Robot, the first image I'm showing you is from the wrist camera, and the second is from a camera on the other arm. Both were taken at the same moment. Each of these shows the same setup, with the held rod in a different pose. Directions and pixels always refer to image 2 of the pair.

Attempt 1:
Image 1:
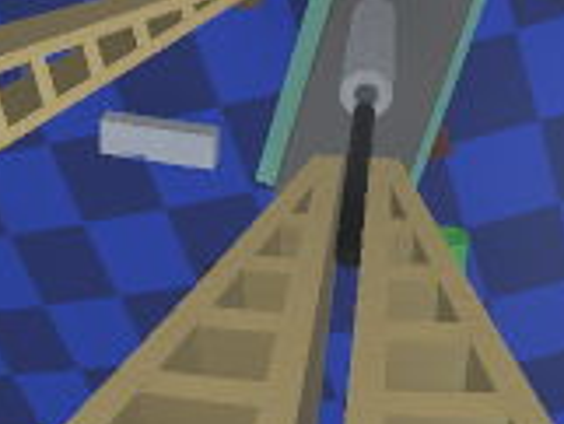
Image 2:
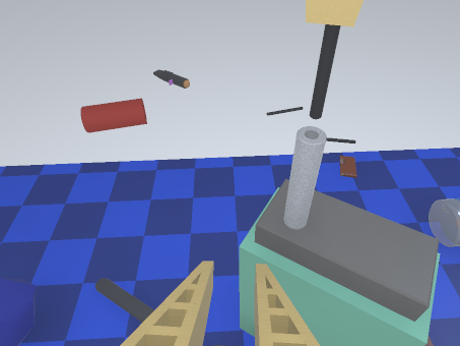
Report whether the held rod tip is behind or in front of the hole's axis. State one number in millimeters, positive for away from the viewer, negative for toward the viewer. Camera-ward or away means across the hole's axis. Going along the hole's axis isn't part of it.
0.0
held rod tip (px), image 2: [315, 116]
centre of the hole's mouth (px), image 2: [311, 134]
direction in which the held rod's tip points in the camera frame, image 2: [0.01, 0.72, 0.69]

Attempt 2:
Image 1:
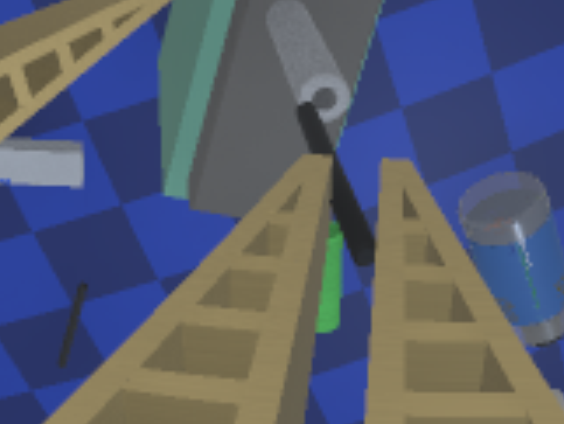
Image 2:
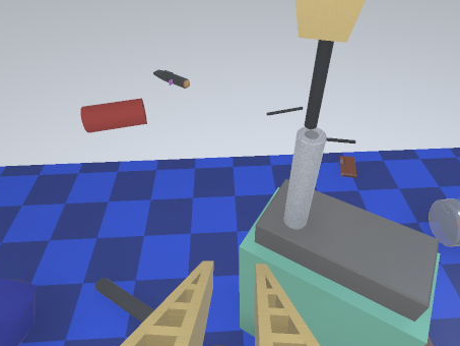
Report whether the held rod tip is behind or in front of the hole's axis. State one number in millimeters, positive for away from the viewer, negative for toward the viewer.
-5.2
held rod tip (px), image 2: [310, 126]
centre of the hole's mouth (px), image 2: [311, 134]
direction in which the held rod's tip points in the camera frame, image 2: [0.01, 0.72, 0.69]

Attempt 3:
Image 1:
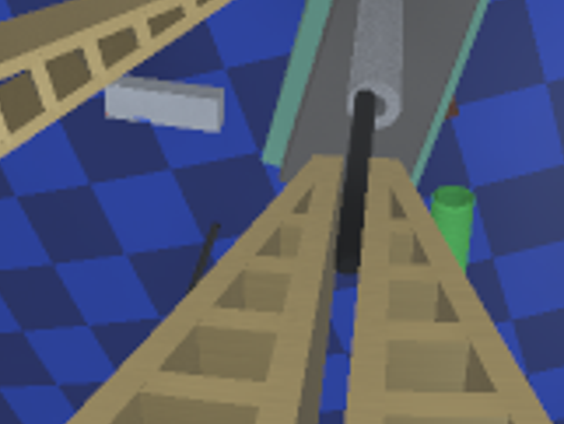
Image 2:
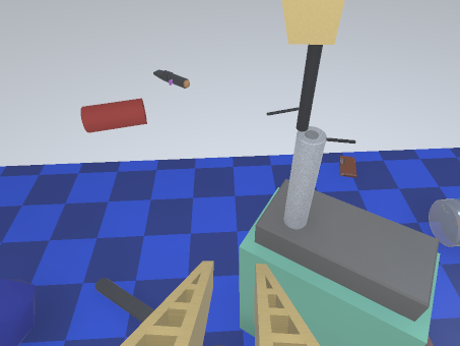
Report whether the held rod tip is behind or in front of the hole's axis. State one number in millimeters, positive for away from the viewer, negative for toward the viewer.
-1.6
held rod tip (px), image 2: [301, 129]
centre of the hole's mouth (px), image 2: [311, 134]
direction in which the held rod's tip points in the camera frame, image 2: [0.01, 0.72, 0.69]

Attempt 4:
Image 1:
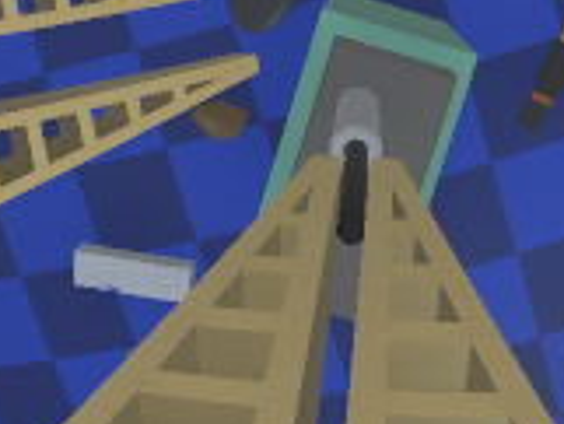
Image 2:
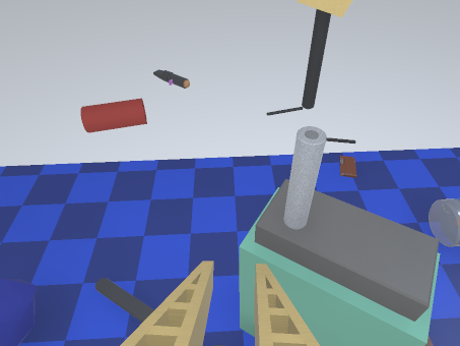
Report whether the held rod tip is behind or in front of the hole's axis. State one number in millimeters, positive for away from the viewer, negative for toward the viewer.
0.2
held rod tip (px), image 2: [307, 106]
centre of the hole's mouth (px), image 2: [311, 134]
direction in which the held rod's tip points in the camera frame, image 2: [0.01, 0.72, 0.69]

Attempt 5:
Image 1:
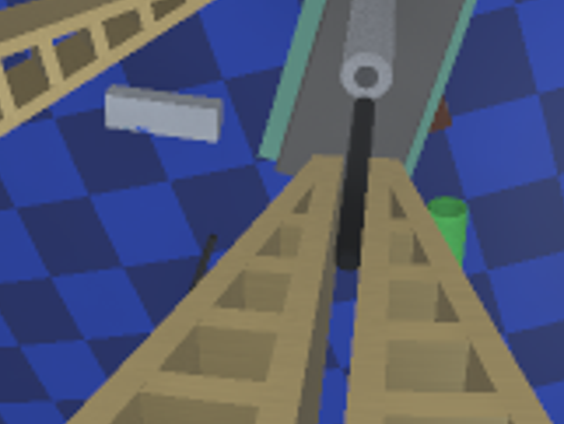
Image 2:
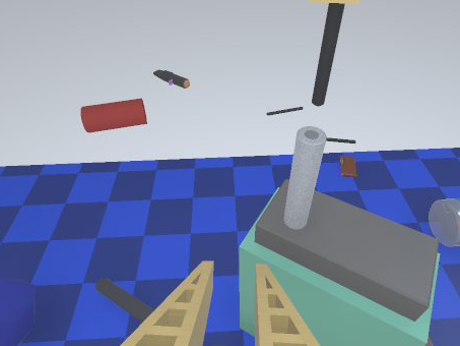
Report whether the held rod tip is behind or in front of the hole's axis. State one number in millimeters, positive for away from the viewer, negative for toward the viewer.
0.2
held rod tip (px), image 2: [317, 103]
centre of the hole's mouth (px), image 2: [311, 134]
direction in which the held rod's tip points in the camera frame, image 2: [0.01, 0.72, 0.69]
